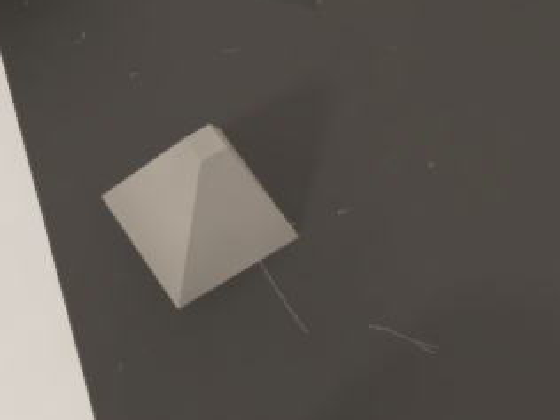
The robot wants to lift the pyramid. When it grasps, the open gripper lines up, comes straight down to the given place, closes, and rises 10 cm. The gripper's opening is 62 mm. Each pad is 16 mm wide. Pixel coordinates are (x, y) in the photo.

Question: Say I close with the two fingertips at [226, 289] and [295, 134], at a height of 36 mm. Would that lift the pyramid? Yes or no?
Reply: No
